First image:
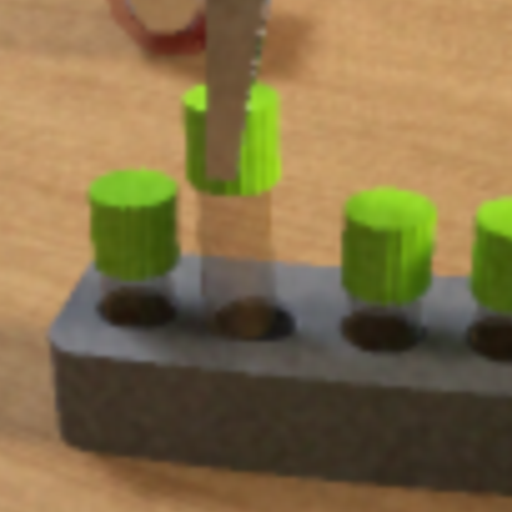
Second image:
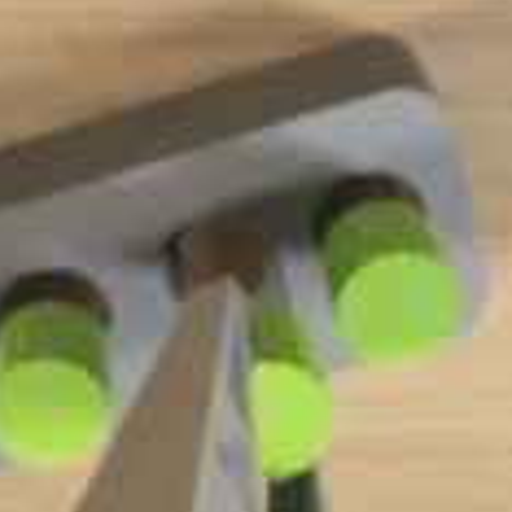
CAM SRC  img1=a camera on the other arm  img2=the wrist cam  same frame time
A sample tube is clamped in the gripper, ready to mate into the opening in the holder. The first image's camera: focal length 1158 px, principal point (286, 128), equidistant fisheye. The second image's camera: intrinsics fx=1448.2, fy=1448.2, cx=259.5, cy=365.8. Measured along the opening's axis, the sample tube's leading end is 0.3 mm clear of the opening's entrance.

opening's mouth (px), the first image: (258, 318)
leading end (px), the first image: (238, 324)
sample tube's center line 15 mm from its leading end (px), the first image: (235, 249)
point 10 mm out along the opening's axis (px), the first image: (258, 270)
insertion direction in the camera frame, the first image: [-0.01, 0.93, 0.38]
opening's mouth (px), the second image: (210, 270)
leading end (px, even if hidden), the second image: (226, 245)
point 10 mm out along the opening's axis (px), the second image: (214, 305)
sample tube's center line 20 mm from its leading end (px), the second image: (241, 319)
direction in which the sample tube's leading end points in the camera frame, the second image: [-0.12, -0.52, 0.85]
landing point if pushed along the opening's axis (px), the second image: (226, 244)
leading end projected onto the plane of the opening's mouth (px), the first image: (238, 325)

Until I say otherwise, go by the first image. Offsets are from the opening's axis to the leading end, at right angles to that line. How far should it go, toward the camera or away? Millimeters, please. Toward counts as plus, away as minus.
-2.3 mm

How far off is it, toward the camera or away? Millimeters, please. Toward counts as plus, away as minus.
+2.3 mm

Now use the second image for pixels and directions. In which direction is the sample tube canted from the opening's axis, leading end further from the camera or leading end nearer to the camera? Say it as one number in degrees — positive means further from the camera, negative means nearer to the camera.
0
